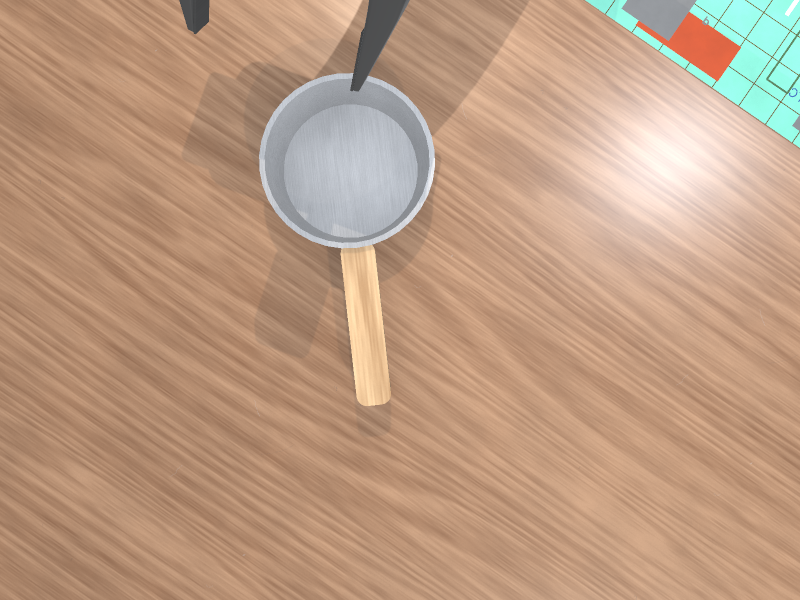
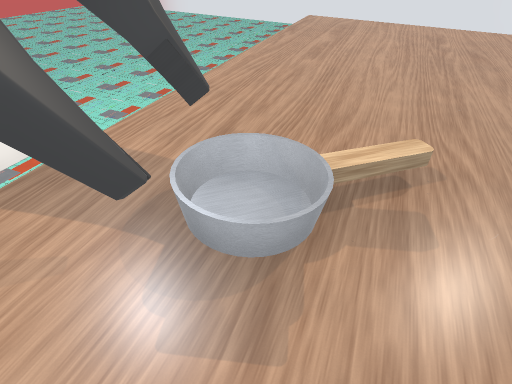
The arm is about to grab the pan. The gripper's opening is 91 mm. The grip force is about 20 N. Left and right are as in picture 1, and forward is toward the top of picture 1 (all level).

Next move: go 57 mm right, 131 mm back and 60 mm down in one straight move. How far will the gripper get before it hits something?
About 125 mm
